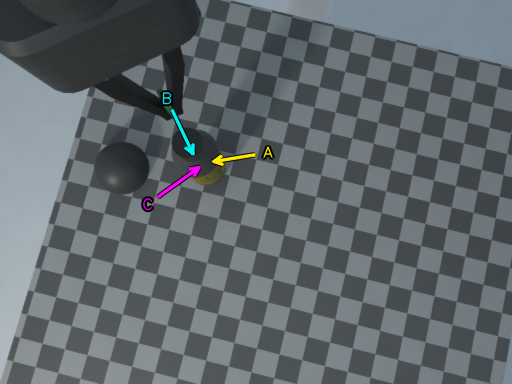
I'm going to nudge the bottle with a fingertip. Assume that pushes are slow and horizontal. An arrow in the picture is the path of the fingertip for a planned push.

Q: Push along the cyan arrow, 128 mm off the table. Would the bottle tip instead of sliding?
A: Yes.

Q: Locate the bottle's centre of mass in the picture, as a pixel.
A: (200, 158)
